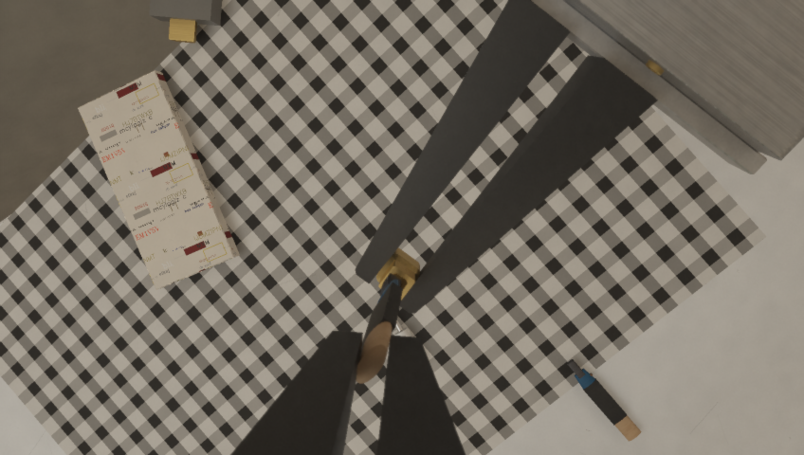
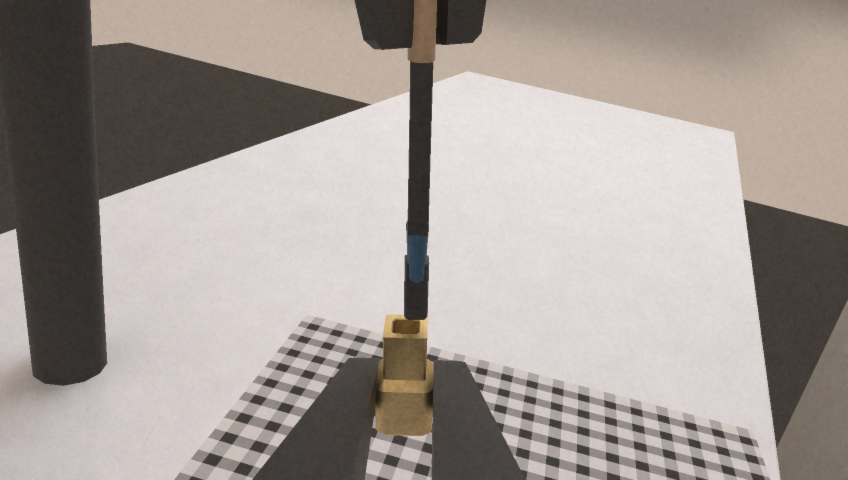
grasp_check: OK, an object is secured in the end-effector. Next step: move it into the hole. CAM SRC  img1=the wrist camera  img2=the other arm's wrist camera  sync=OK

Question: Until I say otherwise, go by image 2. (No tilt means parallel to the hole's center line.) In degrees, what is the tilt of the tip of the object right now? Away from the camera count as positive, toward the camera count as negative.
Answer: -3°
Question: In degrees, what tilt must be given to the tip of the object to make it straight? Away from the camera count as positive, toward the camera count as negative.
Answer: +3°
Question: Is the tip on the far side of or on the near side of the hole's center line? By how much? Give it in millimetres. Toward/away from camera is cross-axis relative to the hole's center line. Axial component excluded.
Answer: near side, 0.5 mm
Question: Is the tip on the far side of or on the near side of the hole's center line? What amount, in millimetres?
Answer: near side, 0.5 mm
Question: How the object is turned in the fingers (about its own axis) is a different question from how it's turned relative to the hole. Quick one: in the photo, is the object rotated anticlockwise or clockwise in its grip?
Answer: It's rotated clockwise in its grip.
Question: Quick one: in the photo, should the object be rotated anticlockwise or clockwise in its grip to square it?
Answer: It should be rotated anticlockwise in its grip.
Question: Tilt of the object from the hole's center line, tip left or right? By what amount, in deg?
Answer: 0 degrees
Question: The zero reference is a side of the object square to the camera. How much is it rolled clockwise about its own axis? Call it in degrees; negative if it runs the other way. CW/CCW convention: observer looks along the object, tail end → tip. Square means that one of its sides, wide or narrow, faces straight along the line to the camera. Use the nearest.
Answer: -1
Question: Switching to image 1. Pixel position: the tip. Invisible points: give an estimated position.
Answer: (392,281)
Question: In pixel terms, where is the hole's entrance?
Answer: (396,283)
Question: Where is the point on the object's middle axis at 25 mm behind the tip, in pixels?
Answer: (385,307)
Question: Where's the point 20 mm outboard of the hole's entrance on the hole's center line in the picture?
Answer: (394,301)
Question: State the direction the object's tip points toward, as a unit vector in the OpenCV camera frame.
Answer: [0.06, -0.20, 0.98]
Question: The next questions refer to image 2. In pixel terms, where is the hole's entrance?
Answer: (405,326)
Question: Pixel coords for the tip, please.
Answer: (415,315)
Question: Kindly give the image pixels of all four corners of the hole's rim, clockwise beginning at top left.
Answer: (393,318), (419,319), (418,333), (391,332)
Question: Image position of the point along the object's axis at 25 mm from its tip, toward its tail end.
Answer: (418,192)
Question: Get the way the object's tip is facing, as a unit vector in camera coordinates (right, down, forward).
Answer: [-0.03, 0.93, 0.37]
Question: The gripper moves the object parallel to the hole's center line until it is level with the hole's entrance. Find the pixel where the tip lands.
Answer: (415,327)
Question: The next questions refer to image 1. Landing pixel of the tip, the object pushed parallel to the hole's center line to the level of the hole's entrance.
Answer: (392,279)
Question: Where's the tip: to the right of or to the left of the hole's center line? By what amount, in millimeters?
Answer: left, 1.2 mm
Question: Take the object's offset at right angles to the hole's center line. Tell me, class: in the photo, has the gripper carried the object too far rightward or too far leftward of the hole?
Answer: It has carried it too far leftward.
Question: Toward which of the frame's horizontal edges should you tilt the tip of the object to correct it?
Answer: Toward the bottom edge
